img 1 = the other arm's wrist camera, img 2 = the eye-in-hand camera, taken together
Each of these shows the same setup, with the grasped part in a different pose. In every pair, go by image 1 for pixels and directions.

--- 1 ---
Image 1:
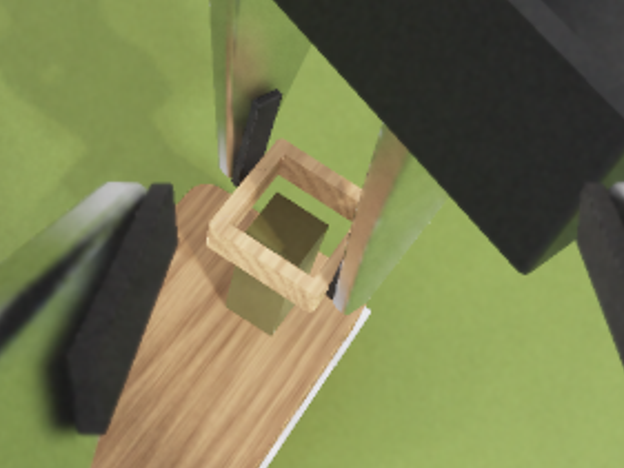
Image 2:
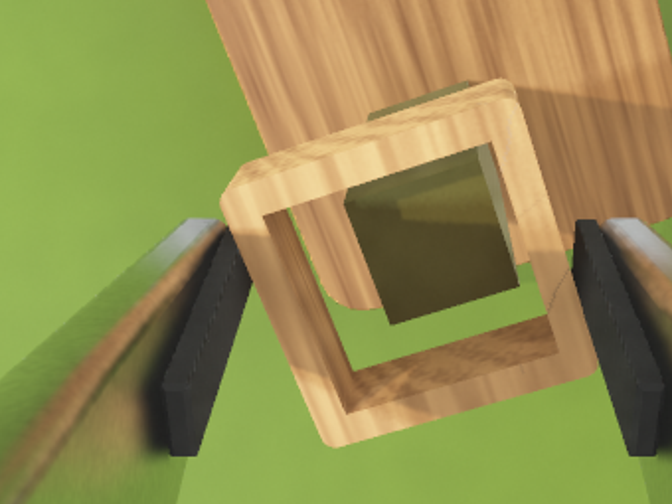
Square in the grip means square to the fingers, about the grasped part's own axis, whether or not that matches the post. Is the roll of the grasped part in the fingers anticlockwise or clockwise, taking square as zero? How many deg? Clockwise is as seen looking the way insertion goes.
Anticlockwise, 19°
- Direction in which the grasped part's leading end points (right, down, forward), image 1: [-0.22, 0.44, 0.87]

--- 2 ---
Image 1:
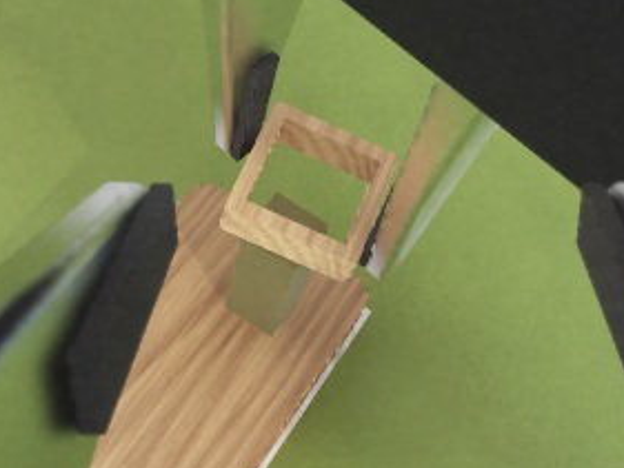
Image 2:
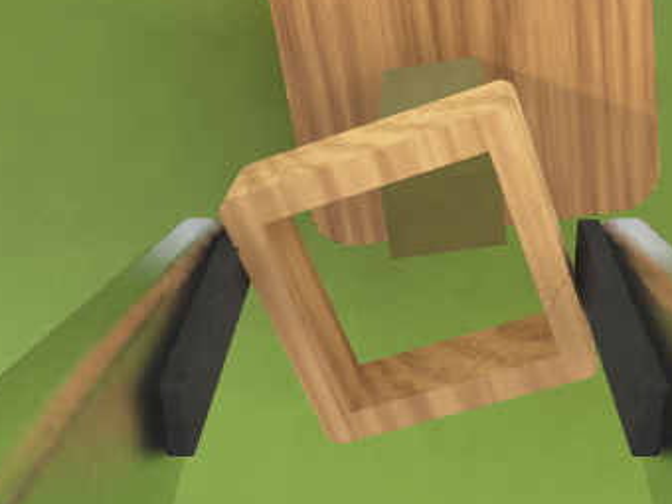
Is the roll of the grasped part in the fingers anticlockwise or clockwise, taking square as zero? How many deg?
Anticlockwise, 20°
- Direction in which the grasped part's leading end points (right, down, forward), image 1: [-0.29, 0.43, 0.85]

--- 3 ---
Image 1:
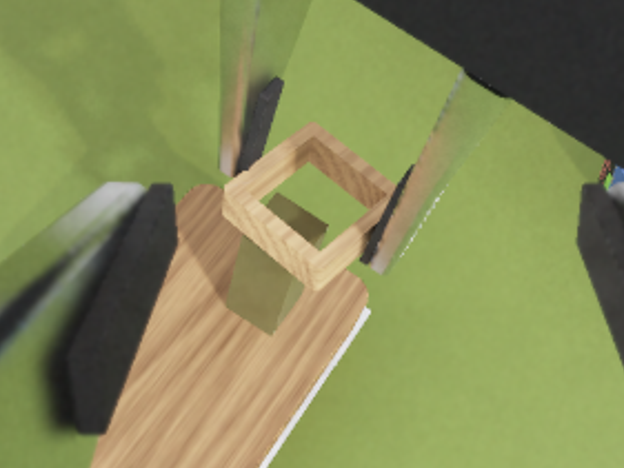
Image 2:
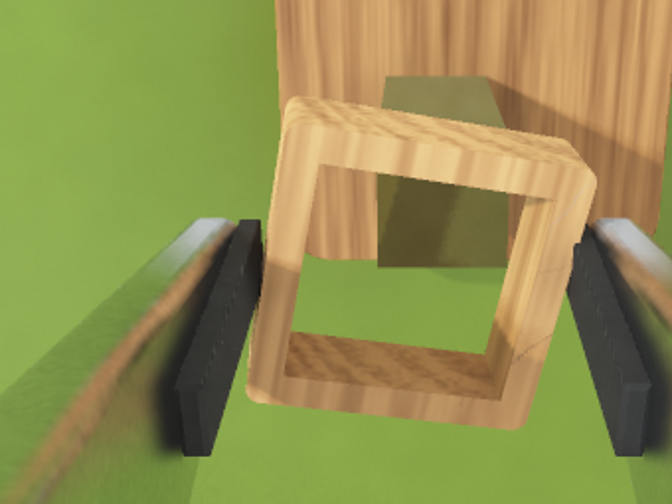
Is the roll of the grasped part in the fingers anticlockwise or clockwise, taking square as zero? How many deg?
Clockwise, 12°
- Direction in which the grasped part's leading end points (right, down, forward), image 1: [-0.17, 0.56, 0.81]

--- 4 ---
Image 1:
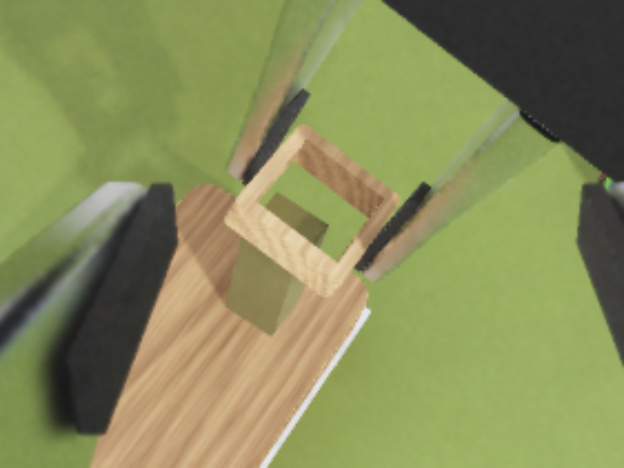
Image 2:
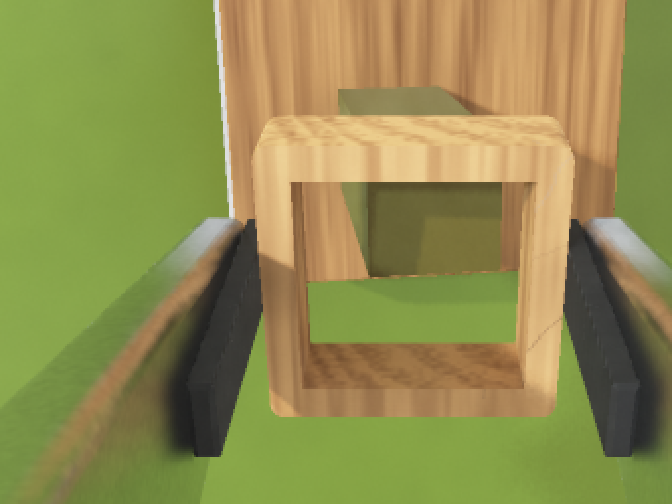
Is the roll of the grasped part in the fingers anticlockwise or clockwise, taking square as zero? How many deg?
0°
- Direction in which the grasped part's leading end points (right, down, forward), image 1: [-0.40, 0.45, 0.80]

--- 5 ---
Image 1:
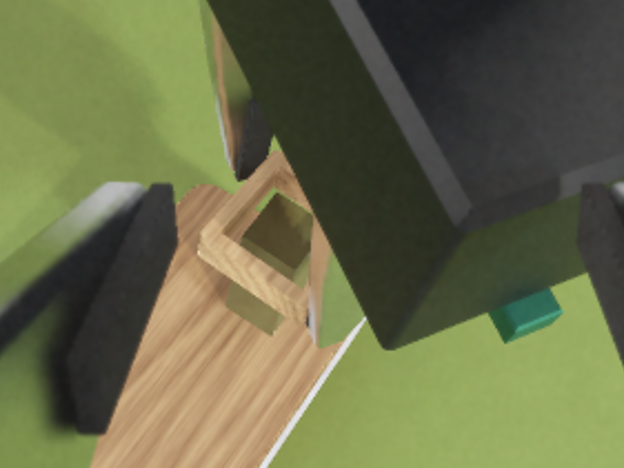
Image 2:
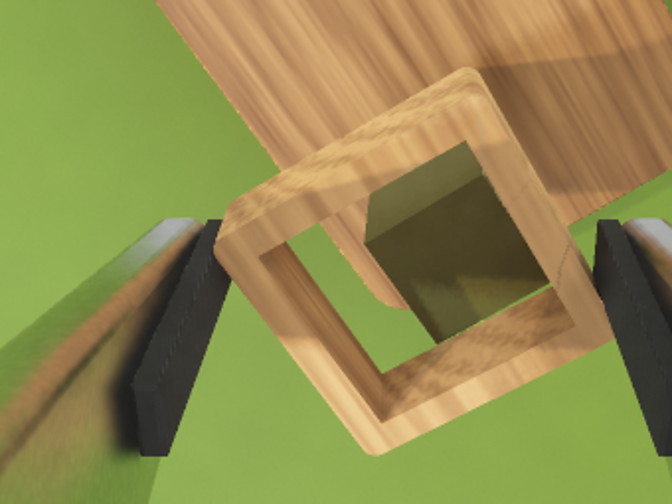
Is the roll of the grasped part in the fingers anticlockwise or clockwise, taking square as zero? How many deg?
Anticlockwise, 31°
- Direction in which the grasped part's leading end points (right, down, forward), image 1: [-0.22, 0.47, 0.86]
